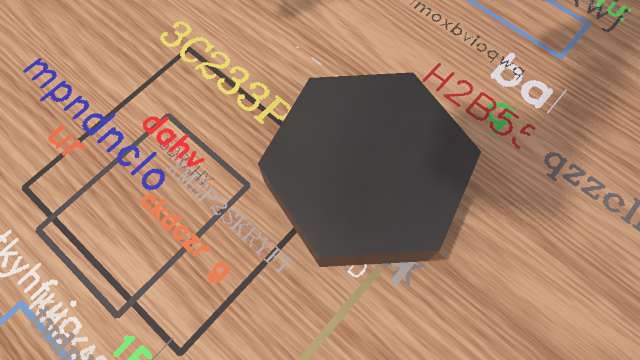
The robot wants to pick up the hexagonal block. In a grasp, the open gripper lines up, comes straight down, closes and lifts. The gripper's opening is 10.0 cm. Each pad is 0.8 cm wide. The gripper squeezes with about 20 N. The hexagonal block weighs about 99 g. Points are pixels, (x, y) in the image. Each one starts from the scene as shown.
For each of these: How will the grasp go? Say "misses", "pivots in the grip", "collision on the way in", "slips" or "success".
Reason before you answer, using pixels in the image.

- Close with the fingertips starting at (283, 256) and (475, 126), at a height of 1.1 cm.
Way in: clear.
The fingers overlap it by 1.0 cm from their tips.
Width at the pads: 7.7 cm
Once gripped, the pads press on it head-on.
Weight: about 99 g
Center of mass: (367, 167), 1.1 cm horizontally from the middle of where it's gripped
The pads can hold that.
Answer: success

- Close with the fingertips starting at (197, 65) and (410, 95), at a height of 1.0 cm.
Way in: a finger hits the hexagonal block at (415, 89).
Answer: collision on the way in
